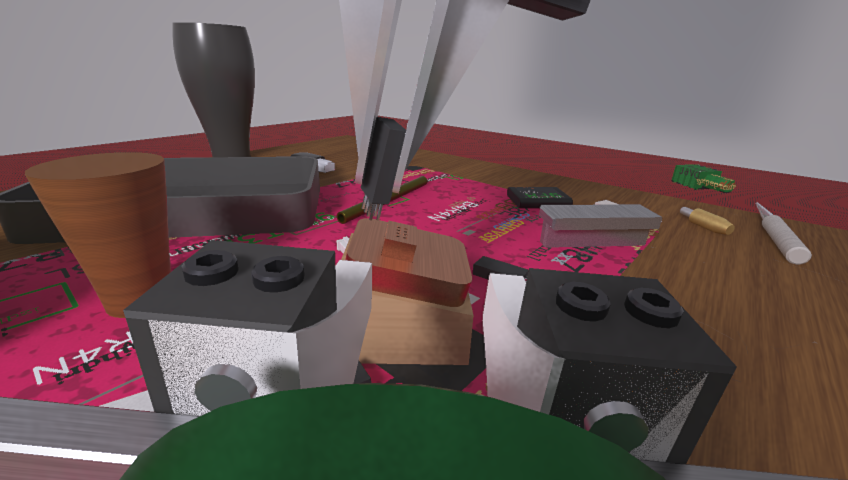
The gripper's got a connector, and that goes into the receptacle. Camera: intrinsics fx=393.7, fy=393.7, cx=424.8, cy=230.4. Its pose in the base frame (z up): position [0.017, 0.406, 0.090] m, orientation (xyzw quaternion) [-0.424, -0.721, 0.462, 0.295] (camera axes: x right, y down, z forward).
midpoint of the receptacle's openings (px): (402, 232)
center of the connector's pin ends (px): (370, 214)
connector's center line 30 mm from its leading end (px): (391, 127)
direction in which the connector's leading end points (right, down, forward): [-0.27, 0.85, 0.45]
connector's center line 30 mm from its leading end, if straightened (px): (389, 125)
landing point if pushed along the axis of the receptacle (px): (367, 226)

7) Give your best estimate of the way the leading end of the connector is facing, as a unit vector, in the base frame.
[0.05, -0.25, -0.97]

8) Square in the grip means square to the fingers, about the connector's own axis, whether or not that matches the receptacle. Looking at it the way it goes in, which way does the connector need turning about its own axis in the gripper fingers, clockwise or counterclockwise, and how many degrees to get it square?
27.8° clockwise

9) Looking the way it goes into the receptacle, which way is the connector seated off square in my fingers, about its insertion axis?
Counterclockwise

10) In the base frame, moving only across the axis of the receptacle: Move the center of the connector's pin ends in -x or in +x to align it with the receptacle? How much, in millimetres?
-x, 7.0 mm

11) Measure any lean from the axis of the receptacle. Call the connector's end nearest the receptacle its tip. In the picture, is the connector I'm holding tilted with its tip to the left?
Yes

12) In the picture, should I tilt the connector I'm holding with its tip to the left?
No

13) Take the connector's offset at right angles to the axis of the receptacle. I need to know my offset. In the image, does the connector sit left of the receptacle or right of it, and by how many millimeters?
Left of it, 12.0 mm

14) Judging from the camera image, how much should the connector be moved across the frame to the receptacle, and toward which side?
12.0 mm toward the right

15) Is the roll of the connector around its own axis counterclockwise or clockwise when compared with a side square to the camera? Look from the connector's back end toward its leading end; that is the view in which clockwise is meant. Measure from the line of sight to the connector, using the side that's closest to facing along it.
counterclockwise

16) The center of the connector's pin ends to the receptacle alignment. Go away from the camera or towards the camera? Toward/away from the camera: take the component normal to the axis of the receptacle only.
away

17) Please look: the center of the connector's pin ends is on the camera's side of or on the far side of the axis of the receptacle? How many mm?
camera's side, 1.7 mm

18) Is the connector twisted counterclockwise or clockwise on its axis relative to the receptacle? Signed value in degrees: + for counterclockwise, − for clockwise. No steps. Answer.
27.9

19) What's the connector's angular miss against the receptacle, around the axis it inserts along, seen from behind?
27.9 degrees counterclockwise

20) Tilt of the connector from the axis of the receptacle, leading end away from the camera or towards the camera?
away

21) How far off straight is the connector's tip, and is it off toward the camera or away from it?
4.3°, away from the camera

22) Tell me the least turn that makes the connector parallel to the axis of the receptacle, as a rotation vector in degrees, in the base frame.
[3, -3, 1]
